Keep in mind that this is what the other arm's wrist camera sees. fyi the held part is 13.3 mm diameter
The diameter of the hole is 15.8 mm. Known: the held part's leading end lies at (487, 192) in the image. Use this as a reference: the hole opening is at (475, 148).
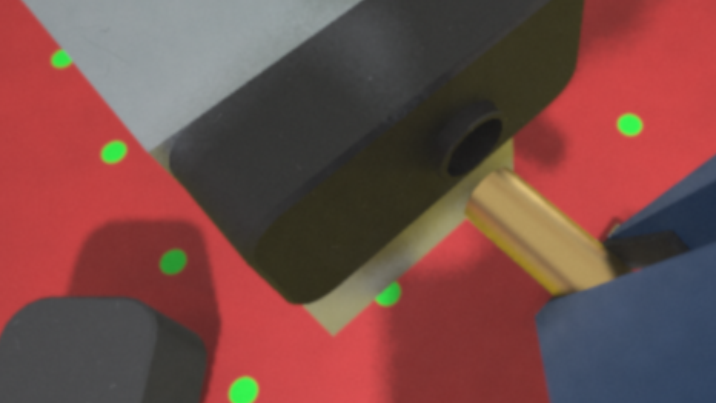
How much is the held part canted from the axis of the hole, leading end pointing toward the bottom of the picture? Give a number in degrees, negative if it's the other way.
+2.9

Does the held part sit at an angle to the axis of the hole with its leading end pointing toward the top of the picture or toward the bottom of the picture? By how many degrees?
Down, 2.9°

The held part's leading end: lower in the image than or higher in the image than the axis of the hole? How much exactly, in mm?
Lower, 5.1 mm
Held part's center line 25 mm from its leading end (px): (581, 272)
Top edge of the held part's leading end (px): (508, 168)
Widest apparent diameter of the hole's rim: 75 px
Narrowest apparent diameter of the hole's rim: 29 px
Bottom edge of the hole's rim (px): (449, 175)
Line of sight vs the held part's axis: 70.2°
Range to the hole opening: 14.8 cm
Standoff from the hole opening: 8.9 mm
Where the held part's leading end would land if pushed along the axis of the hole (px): (458, 165)
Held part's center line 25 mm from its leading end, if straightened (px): (577, 277)
